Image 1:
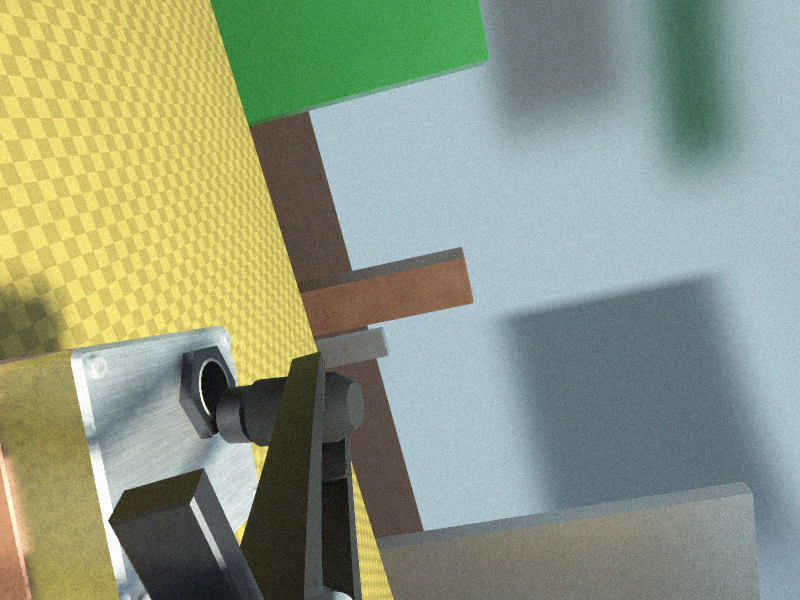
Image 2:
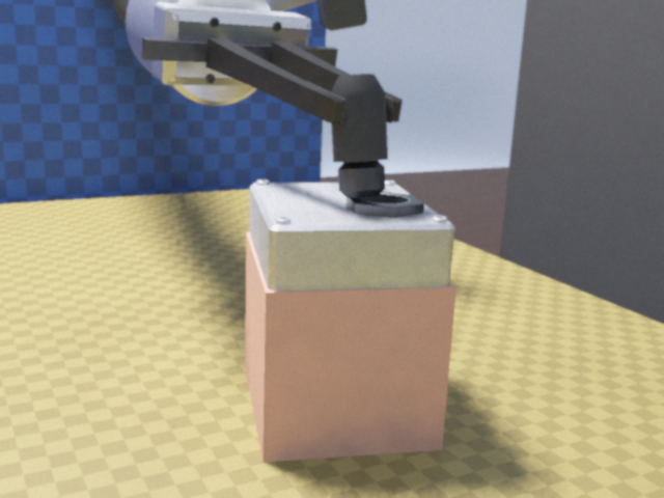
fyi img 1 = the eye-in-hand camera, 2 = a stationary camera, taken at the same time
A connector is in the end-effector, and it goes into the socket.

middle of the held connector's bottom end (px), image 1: [225, 415]
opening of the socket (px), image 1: [215, 389]
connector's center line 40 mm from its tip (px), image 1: [335, 406]
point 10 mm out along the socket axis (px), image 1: [243, 383]
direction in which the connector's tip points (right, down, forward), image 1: [-0.95, 0.13, 0.28]
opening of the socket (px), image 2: [384, 198]
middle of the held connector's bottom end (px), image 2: [362, 196]
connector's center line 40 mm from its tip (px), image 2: [357, 93]
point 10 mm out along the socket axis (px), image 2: [386, 174]
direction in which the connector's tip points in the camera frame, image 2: [0.06, 0.99, 0.14]
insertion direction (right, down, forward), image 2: [-0.04, 0.96, 0.27]
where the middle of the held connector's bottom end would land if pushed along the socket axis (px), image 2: [362, 199]
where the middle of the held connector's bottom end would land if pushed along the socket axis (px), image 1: [222, 416]
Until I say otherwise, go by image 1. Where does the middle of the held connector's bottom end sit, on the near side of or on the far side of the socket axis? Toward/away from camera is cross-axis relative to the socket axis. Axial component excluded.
far side
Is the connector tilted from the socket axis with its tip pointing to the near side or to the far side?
far side
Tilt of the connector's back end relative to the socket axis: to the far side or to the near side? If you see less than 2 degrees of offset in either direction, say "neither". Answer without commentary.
near side
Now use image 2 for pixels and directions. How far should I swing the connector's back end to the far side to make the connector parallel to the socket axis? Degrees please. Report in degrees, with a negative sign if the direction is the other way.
-7
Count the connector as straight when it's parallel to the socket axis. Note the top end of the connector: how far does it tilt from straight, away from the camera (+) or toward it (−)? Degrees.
7°
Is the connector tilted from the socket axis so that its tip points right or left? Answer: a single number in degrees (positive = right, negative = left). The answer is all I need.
6
